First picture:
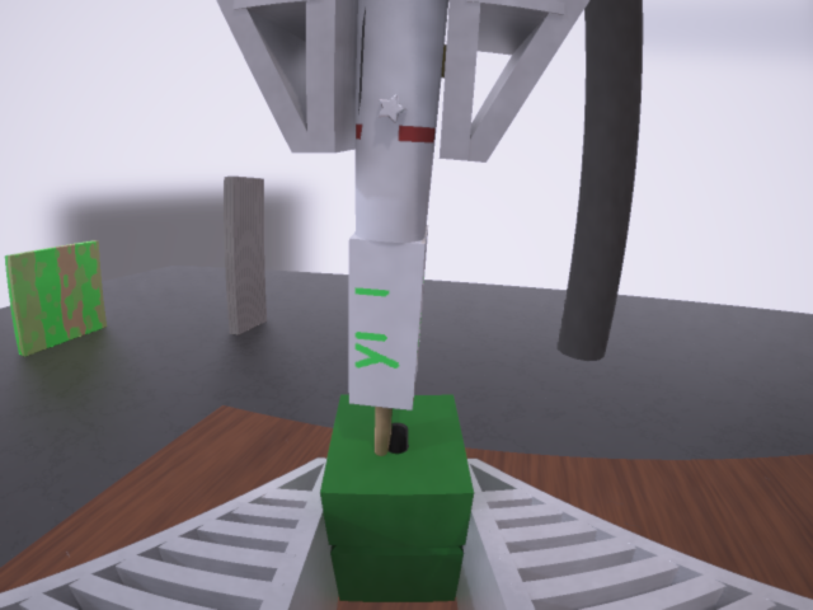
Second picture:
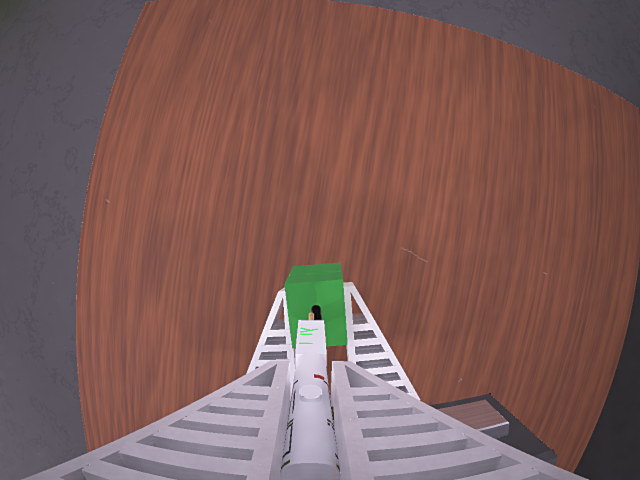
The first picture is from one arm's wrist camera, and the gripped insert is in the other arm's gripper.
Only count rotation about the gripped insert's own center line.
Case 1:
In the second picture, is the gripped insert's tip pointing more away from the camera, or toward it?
Away
